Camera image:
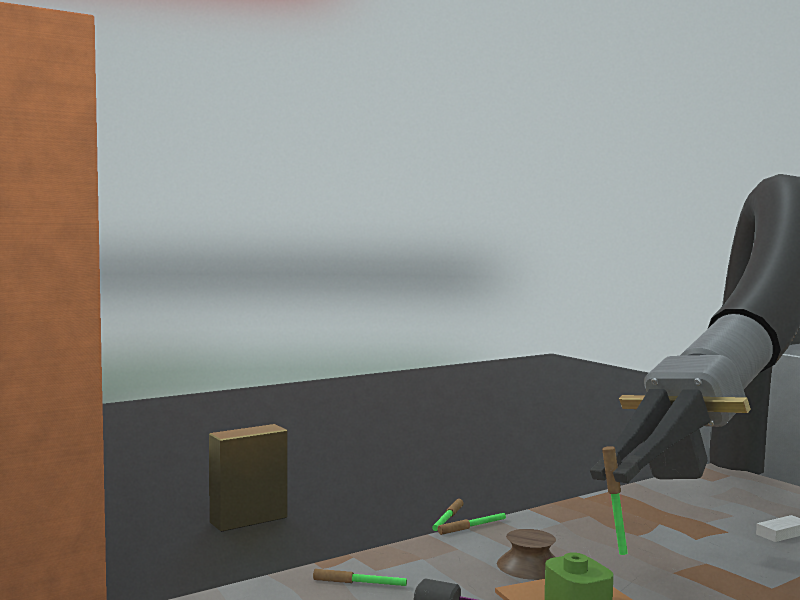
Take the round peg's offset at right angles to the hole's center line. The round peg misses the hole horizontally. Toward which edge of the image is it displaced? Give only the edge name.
right
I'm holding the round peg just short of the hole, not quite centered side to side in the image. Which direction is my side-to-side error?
Rightward.
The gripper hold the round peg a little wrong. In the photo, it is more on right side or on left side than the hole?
Right side
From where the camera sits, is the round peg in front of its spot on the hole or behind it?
in front
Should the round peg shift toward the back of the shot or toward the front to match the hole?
Toward the back
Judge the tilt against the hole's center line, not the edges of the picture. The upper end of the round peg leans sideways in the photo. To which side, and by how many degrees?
Left, 10°
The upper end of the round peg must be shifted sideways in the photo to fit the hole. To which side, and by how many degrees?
Right, 10°
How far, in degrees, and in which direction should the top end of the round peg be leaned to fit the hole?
10° to the right
